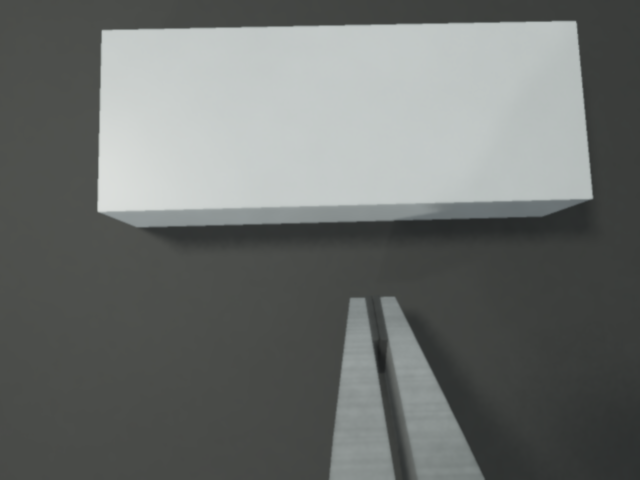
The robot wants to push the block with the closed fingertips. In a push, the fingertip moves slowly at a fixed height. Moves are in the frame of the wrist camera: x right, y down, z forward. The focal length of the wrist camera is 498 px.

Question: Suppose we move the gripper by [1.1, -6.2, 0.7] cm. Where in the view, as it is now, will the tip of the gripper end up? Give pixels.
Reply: [400, 121]

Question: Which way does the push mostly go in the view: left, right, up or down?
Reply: up

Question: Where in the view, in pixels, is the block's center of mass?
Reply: [341, 131]

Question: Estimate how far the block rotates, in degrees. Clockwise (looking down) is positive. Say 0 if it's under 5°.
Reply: -23

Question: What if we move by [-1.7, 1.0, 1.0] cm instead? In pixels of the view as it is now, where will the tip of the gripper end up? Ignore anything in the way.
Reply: [316, 337]

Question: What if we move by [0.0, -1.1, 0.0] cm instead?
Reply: [370, 276]

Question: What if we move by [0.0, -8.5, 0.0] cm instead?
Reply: [370, 42]
